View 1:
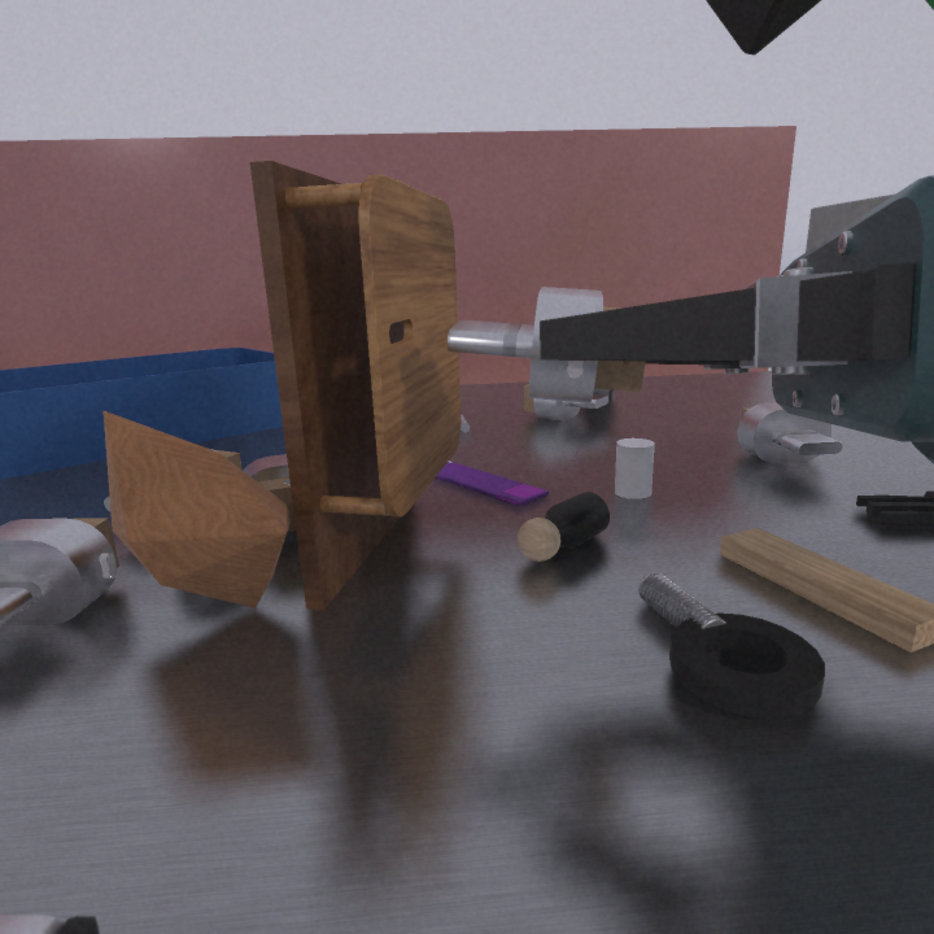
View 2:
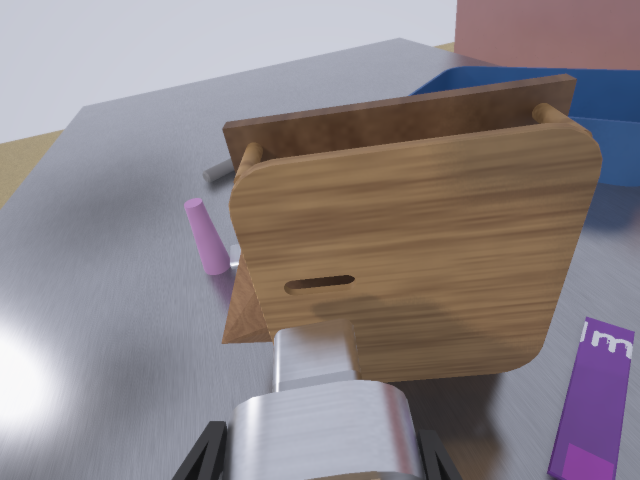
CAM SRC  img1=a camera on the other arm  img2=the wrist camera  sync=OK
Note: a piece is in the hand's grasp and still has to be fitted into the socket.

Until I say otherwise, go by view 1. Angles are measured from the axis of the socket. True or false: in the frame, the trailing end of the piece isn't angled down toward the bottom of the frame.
False
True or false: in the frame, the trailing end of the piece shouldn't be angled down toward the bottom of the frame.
True
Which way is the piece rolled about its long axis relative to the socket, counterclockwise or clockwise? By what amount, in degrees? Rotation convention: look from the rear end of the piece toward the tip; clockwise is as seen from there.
Counterclockwise, 5°
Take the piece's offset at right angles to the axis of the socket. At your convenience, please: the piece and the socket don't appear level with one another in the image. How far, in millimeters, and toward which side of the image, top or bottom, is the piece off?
Toward the bottom, 1.0 mm
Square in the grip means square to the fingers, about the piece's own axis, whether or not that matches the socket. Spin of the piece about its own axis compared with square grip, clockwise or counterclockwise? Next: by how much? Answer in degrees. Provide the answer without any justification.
Counterclockwise, 13°
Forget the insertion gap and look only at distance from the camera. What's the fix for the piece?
Move it away from the camera.
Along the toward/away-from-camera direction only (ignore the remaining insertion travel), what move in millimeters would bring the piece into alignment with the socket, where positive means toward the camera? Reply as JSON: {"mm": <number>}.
{"mm": -1.8}
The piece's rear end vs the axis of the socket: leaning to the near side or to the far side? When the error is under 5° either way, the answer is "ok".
ok
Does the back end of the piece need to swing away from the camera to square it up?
No
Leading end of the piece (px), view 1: (454, 335)
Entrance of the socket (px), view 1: (401, 332)
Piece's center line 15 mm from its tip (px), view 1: (506, 338)
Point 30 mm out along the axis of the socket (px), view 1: (503, 330)
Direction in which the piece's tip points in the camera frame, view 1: [-0.99, -0.10, 0.13]
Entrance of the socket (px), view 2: (320, 285)
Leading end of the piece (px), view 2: (313, 329)
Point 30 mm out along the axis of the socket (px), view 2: (319, 372)
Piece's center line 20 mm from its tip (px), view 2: (317, 402)
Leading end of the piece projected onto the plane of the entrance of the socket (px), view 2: (314, 288)
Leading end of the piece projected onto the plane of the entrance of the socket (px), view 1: (399, 335)
